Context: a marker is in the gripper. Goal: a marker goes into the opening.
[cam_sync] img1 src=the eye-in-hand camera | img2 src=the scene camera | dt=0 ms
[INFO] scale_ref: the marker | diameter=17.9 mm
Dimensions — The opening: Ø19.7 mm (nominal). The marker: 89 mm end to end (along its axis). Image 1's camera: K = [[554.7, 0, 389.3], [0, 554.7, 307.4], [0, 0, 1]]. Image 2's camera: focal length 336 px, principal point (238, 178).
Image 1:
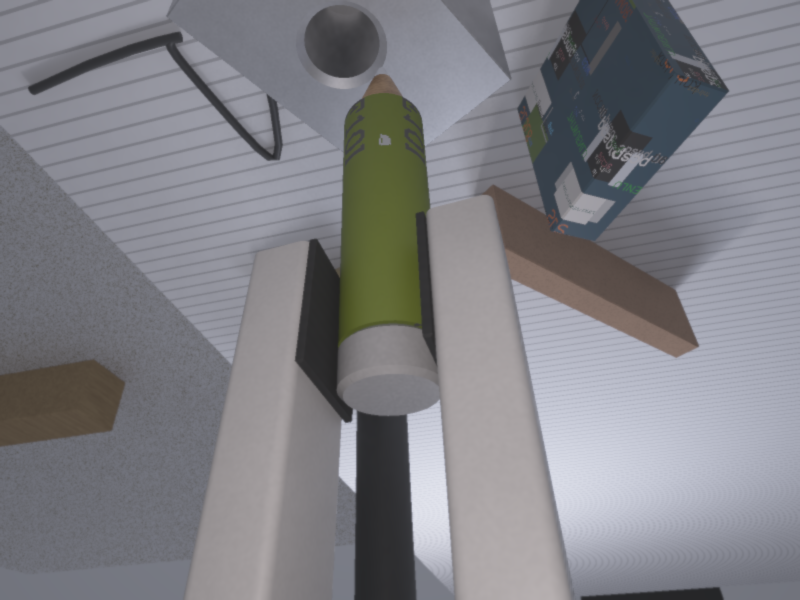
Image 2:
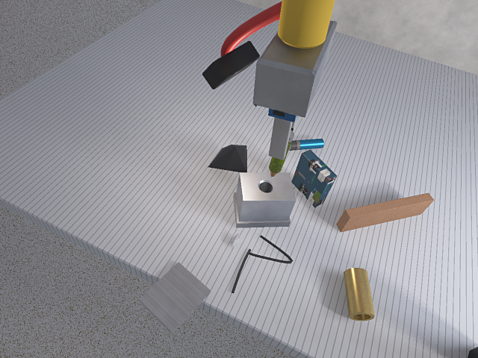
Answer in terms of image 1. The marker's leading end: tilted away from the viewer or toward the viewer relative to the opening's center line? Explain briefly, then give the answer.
Leading end at (381, 70)
50 mm back along its center line: (386, 218)
If it were straight, that would be at (386, 211)
The difference has a component of 7.6 px away from the viewer
At about 3.66 px/mm, that's 7.6 / 3.66 = 2.1 mm
Its tail end leans asin(2.1 / 50) = 2° that way, so its leading end points toward the viewer
Answer: Toward

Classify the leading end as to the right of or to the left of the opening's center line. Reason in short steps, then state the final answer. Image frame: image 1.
Leading end at (381, 70), opening at (341, 47)
Gap along the axis ≈ 10.7 mm
Pushed straight in, it lands at (380, 47)
Its miss has a component of 39.1 px to the right
Scale that way ≈ 3.84 px/mm
Offset = 39.1 / 3.84 = 10.2 mm
Answer: Right
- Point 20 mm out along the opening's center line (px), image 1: (339, 91)
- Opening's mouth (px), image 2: (266, 186)
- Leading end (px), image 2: (271, 177)
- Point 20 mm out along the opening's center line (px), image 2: (268, 177)
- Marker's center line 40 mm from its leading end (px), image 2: (278, 159)
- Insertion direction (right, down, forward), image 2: [-0.11, 0.64, 0.76]
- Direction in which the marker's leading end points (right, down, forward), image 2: [-0.14, 0.61, 0.78]
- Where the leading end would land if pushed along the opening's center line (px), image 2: (270, 182)
